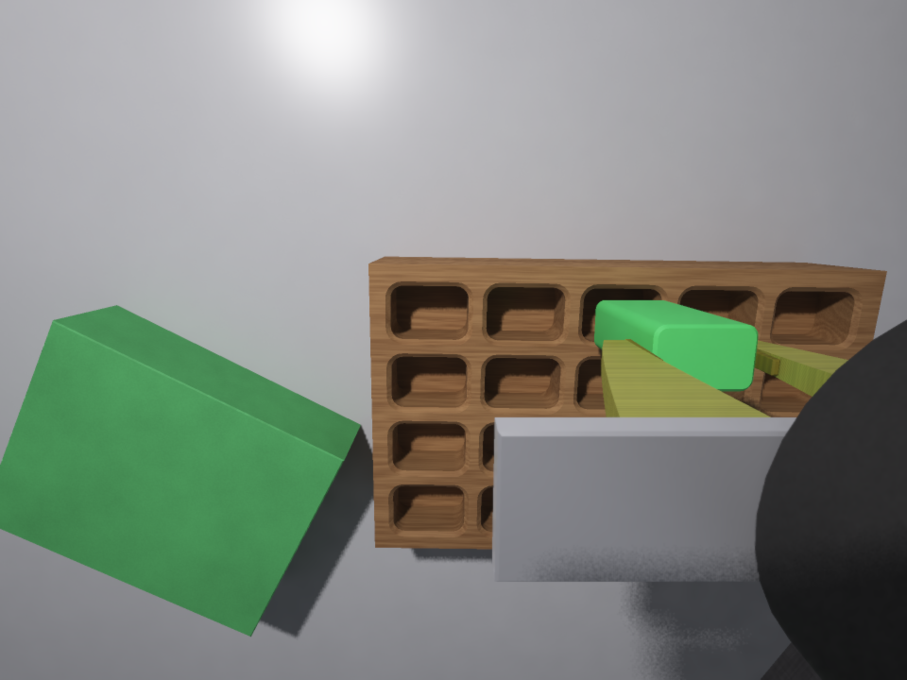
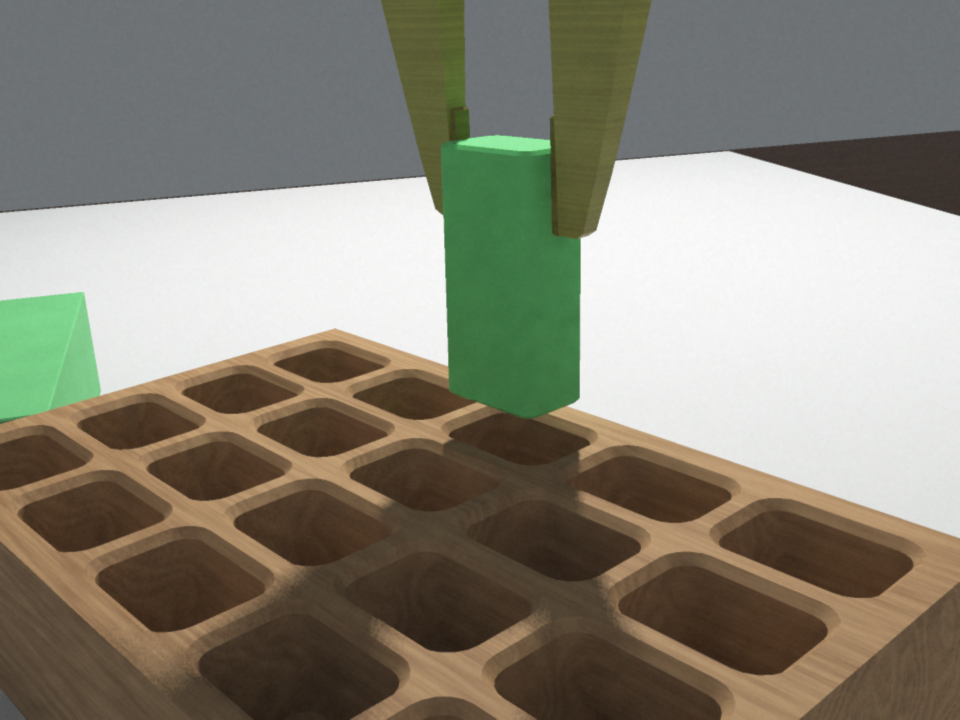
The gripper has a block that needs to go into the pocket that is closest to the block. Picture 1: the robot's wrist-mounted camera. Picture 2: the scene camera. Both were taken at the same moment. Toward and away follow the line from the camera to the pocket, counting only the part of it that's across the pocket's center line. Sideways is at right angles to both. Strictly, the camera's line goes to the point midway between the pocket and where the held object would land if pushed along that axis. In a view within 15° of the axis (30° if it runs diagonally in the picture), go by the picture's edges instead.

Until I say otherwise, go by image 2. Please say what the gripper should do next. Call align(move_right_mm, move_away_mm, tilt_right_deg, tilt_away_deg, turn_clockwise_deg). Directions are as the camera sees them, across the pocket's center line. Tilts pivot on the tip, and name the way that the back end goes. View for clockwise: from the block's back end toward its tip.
align(0.9, 1.1, -1, -1, 1)
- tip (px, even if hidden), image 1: [631, 324]
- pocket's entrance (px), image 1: [622, 316]
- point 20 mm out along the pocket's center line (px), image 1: [639, 325]
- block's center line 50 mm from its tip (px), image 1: [686, 350]
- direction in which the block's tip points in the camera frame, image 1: [0.00, -0.19, 0.98]
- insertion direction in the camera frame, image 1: [0.00, -0.22, 0.98]
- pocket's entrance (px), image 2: [518, 432]
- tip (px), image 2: [513, 396]
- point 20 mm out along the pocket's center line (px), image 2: [515, 357]
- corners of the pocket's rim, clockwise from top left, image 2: [439, 428], [505, 402], [599, 435], [533, 465]
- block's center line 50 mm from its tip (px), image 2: [510, 196]
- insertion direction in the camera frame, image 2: [0.04, 0.94, 0.33]
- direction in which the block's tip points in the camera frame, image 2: [0.02, 0.95, 0.31]
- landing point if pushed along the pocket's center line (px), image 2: [514, 433]
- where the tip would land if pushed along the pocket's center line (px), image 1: [623, 319]
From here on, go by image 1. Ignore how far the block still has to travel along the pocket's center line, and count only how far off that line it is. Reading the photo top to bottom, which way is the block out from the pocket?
Toward the bottom
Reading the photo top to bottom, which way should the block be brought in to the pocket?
Toward the top
